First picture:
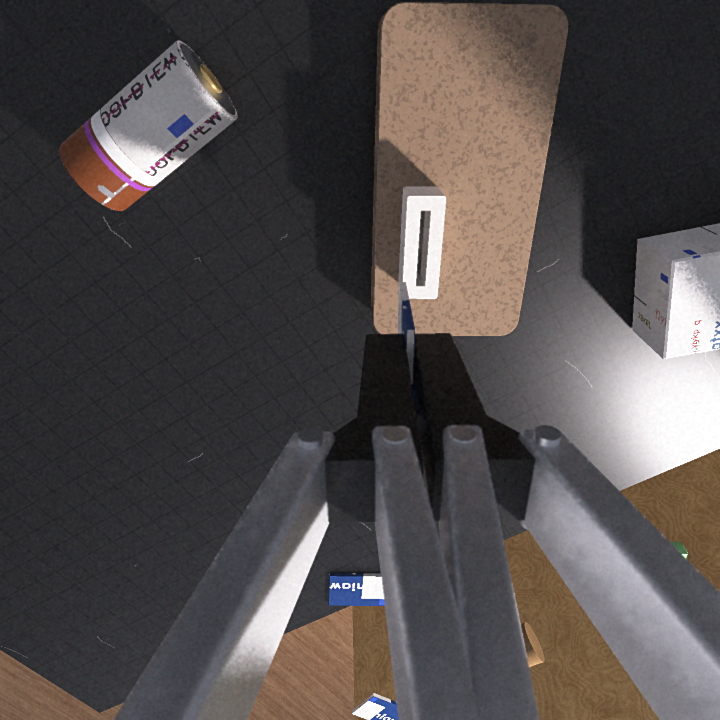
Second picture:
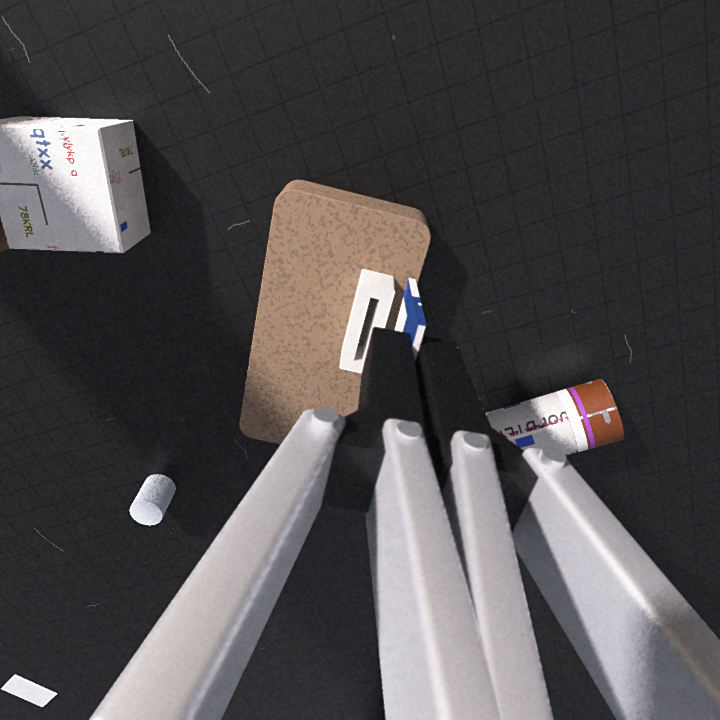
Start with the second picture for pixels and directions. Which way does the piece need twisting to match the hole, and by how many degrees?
Clockwise, 2°
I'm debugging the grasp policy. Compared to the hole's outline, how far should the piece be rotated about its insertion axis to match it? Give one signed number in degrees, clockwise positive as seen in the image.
2°
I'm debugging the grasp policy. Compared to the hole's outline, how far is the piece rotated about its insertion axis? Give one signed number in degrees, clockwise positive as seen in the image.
-2°
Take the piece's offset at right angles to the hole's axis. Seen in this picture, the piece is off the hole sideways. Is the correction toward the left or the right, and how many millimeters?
Toward the left, 11.7 mm
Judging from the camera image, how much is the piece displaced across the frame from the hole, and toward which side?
11.7 mm toward the right
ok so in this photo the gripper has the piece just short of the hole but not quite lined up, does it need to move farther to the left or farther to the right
farther to the left
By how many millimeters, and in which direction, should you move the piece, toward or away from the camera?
13.8 mm away from the camera
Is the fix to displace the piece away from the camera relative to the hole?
Yes
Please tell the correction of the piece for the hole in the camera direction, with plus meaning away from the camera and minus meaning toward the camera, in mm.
+13.8 mm
